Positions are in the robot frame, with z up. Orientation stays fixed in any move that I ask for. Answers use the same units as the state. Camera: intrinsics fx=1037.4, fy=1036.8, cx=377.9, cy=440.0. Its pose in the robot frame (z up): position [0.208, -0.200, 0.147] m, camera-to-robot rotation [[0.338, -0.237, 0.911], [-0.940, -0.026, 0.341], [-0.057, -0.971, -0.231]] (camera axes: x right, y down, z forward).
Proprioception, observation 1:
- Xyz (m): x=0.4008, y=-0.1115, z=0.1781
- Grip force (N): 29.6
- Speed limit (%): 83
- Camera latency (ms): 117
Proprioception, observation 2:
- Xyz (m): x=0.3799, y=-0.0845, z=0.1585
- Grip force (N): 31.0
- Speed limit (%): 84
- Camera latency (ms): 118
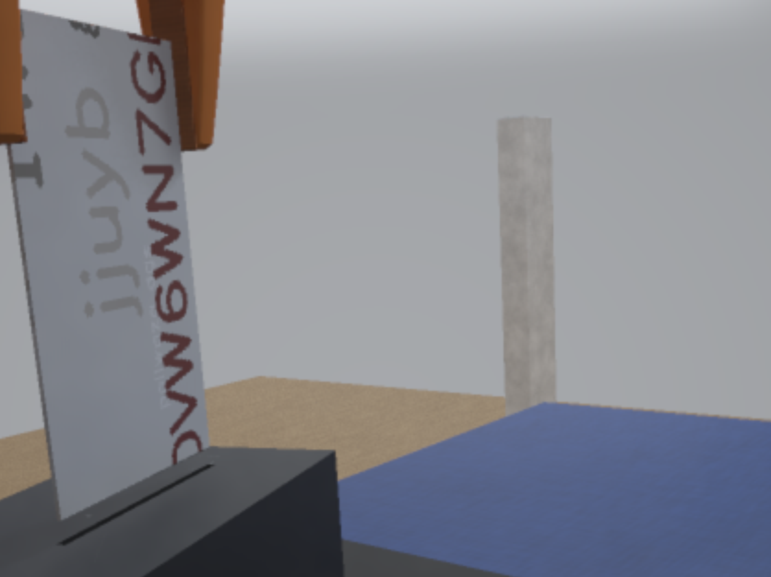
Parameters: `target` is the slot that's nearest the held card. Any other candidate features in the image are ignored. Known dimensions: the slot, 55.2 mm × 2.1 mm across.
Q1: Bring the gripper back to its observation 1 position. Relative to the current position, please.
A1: x=0.0209, y=-0.0270, z=0.0196
